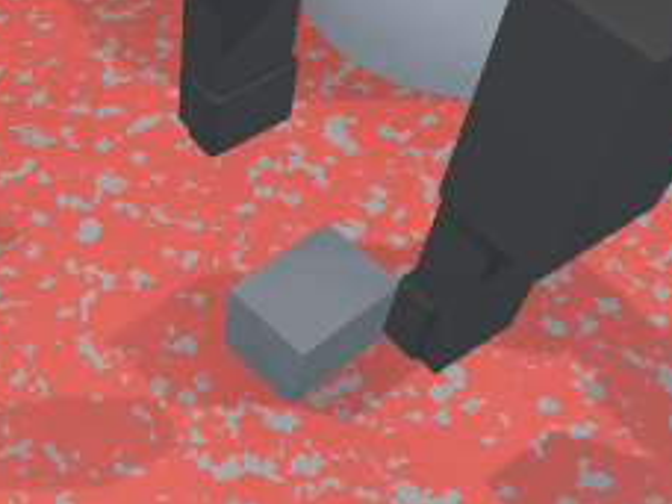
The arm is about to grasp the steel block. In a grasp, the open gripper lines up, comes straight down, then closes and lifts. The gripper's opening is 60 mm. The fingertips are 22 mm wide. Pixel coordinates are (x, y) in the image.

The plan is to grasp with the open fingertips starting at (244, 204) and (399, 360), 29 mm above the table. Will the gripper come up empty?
Yes
